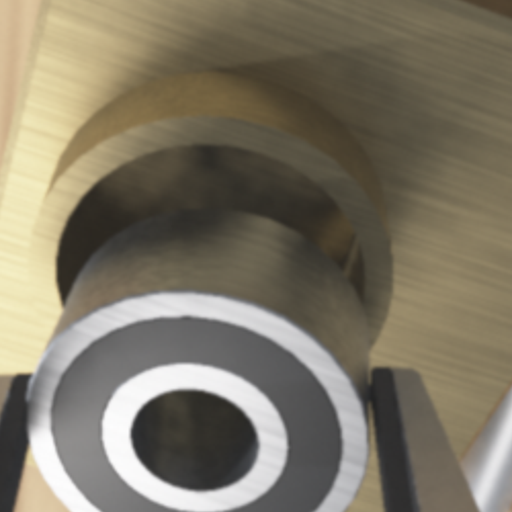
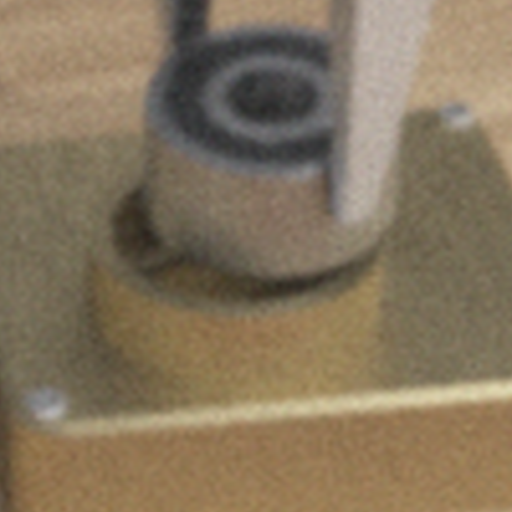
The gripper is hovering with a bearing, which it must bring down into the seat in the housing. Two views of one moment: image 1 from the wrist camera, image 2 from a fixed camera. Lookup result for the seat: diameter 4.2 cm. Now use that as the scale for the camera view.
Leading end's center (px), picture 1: [215, 347]
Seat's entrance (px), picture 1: [208, 286]
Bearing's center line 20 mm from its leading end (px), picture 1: [195, 437]
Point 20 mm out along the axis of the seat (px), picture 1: [197, 378]
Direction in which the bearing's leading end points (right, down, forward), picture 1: [0.14, -0.55, 0.82]
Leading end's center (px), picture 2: [269, 195]
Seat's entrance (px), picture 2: [234, 231]
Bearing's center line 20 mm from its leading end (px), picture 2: [271, 101]
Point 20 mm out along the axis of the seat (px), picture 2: [239, 130]
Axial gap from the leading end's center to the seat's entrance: 0.0042 m
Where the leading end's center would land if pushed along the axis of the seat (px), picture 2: [268, 216]
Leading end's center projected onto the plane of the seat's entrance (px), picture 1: [216, 329]
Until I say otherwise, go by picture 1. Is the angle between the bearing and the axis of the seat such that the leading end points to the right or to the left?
Right
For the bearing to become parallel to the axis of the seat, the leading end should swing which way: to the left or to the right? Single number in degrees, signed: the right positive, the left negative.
-3.8
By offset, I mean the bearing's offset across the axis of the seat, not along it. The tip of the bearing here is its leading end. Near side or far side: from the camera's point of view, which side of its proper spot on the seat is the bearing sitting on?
Far side
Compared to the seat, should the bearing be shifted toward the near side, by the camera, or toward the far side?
Toward the near side, 7.1 mm.
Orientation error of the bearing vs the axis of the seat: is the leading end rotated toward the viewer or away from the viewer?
Away
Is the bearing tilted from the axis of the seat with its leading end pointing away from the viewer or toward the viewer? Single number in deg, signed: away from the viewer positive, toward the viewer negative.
3.6
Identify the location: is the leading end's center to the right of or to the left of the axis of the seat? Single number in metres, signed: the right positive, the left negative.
0.0018
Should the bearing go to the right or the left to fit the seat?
It should go to the left.
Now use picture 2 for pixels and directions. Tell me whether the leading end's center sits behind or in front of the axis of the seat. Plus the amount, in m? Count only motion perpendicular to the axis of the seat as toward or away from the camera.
Behind, 0.0049 m
